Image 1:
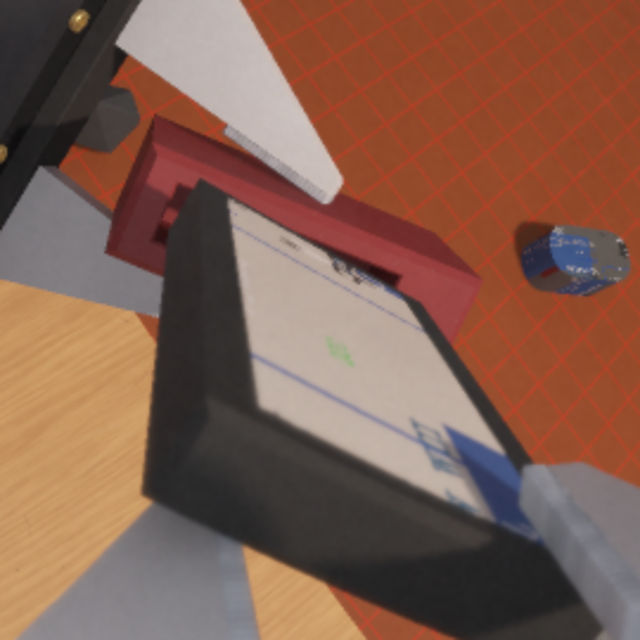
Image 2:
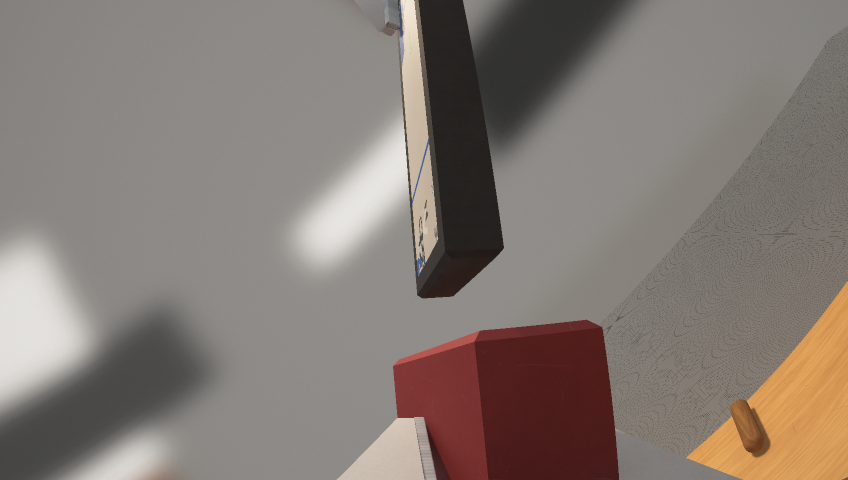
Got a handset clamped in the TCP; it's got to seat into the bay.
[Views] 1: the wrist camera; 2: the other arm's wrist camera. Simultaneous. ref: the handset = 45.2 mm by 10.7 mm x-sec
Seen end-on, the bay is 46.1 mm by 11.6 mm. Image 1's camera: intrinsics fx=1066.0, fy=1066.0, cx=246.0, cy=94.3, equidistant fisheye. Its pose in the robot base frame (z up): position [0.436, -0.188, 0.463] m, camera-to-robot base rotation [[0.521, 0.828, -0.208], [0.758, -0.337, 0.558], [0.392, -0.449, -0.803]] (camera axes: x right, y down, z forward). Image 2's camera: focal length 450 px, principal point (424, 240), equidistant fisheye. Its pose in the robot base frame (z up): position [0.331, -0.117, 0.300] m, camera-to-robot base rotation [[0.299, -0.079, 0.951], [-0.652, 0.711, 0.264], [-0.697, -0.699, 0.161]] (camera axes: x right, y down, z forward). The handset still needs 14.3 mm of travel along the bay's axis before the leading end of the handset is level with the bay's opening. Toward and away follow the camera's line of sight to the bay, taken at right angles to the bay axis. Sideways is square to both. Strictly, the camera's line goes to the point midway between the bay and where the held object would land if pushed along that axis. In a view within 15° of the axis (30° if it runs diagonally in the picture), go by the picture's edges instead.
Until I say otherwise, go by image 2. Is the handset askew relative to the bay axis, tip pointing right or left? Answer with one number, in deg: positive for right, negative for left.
-1
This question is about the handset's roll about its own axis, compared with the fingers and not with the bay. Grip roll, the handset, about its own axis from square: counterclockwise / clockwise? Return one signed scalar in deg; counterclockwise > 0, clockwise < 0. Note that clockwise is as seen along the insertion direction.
-30
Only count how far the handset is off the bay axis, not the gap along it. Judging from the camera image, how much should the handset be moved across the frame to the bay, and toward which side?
3.1 mm toward the right
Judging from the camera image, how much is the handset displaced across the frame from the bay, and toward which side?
3.1 mm toward the left
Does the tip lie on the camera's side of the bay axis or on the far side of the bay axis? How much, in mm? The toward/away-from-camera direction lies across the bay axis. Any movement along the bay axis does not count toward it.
0.6 mm to the camera's side
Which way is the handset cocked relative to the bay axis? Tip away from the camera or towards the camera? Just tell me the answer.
away
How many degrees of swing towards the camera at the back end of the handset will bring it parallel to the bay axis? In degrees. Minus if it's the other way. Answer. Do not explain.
-2
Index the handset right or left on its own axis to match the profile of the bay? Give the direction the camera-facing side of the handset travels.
right
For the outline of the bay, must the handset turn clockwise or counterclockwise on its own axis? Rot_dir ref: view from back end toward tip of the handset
counterclockwise
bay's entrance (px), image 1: (278, 259)
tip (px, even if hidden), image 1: (296, 266)
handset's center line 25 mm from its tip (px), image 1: (311, 308)
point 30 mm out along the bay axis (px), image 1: (297, 308)
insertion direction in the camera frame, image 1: [-0.07, -0.11, 0.99]
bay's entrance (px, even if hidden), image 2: (473, 344)
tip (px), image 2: (452, 281)
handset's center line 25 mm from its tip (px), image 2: (441, 178)
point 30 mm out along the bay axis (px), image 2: (458, 215)
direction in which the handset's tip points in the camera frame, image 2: [0.08, 0.96, -0.28]
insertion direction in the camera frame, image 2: [0.09, 0.95, -0.30]
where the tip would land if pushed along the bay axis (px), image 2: (459, 345)
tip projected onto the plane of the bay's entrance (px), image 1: (287, 245)
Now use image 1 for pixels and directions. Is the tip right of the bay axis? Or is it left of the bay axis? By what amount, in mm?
2.6 mm right
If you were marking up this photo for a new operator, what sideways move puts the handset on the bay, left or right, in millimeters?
Left, 2.6 mm
